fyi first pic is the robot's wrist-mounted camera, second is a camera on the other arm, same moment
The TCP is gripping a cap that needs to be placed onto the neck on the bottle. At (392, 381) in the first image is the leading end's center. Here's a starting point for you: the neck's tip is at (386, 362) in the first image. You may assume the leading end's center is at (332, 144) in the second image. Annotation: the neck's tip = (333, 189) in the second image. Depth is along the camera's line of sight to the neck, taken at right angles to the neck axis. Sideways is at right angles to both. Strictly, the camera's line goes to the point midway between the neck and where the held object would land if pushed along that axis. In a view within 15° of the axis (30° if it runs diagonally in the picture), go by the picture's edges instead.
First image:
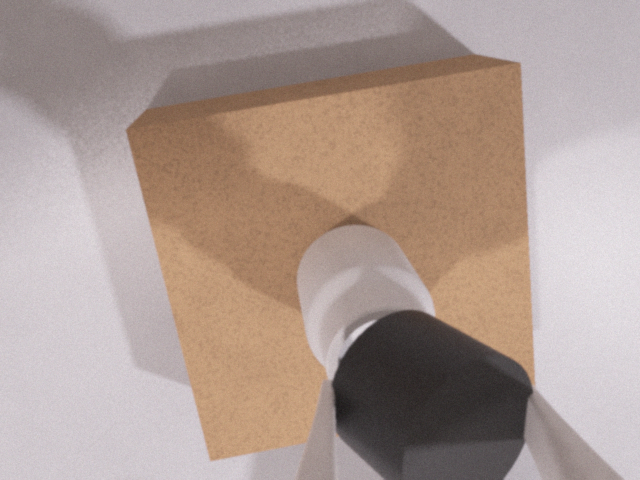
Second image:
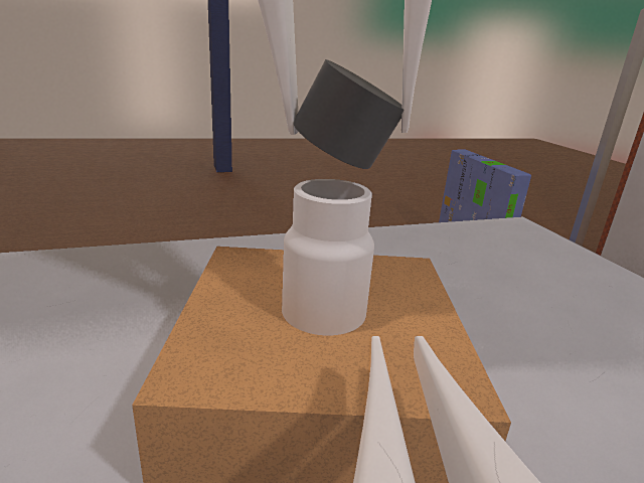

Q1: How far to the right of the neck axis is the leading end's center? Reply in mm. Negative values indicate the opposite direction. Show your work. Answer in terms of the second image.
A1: Leading end at (332, 144), neck at (333, 189)
Gap along the axis ≈ 19.6 mm
Pushed straight on, it lands at (329, 185)
Its miss has a component of 3.8 px to the left
Scale that way ≈ 2.12 px/mm
Offset = 3.8 / 2.12 = 1.8 mm
=> -1.8

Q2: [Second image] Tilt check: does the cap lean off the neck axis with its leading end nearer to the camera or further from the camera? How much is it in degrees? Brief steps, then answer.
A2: If it were straight, the cap would be seen about 79° from end-on
It's seen about 78° from end-on
Its tail end leans 79 - 78 = 1° nearer to the camera, so its leading end points further from the camera
=> 1° further

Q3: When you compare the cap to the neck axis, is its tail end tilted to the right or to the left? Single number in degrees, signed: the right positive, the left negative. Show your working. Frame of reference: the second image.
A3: Leading end at (332, 144)
20 mm back along its center line: (354, 105)
If it were straight, that would be at (335, 99)
The difference has a component of 19.5 px to the right
At about 2.26 px/mm, that's 19.5 / 2.26 = 8.6 mm
Its tail end leans asin(8.6 / 20) = 25° that way, so its leading end points to the left
=> 25

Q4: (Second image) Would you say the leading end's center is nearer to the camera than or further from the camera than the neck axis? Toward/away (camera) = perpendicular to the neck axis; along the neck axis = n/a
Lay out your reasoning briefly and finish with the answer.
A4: The second image: leading end at (332, 144), neck at (333, 189)
The first image: leading end at (392, 381), neck at (386, 362)
Let g be the gap along the axis, d the offset away from the second image's camera, and s the offset to the right in the second image
s ≈ -1.8 mm
In the second image it looks 20.5 mm out along the axis: 0.96 g + 0.29 d = 20.5
In the first image it looks 5.1 mm out along the axis: 0.53 g - 0.82 d + 0.21 s = 5.1
Solving: g = 19.6 mm, d = 6.0 mm
=> further
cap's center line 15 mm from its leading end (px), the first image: (429, 407)
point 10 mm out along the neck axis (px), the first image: (393, 380)
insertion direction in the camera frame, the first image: [-0.11, -0.33, 0.94]
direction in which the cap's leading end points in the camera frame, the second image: [-0.49, 0.78, 0.40]
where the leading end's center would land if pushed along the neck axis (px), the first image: (379, 346)

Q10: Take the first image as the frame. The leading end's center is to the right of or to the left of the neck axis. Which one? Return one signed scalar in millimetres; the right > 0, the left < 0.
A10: -0.2
